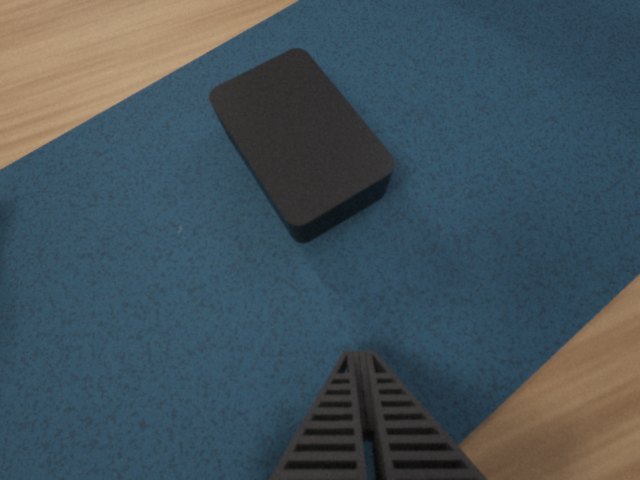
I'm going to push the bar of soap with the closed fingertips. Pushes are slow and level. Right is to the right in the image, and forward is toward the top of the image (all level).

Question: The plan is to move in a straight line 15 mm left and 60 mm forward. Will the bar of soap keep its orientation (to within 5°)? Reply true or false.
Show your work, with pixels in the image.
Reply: The push goes from (358, 357) to (316, 205).
In the image, it goes mostly up.
The center of mass is at (299, 143).
The push's line passes through the center of mass.
Pushing up, through the center of mass, slides it with almost no turn.
Answer: true
